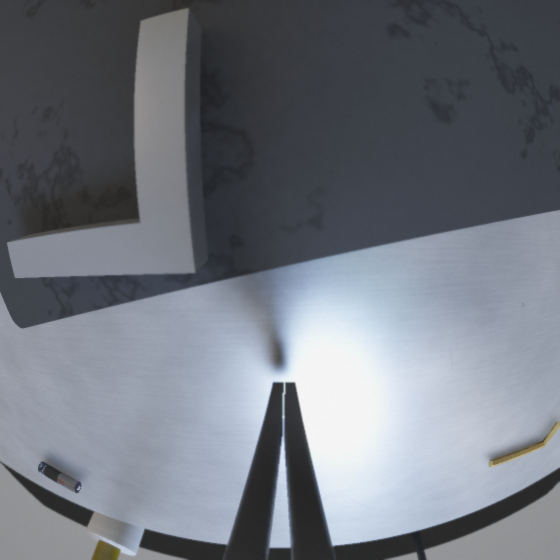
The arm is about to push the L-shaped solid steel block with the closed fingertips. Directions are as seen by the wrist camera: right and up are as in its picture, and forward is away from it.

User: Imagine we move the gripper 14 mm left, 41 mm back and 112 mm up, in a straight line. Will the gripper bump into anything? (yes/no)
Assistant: no

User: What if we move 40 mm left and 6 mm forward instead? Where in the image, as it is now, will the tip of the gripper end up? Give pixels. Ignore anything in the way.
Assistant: [188, 382]

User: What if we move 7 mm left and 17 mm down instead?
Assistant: [267, 430]

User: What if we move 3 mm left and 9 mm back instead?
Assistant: [277, 402]
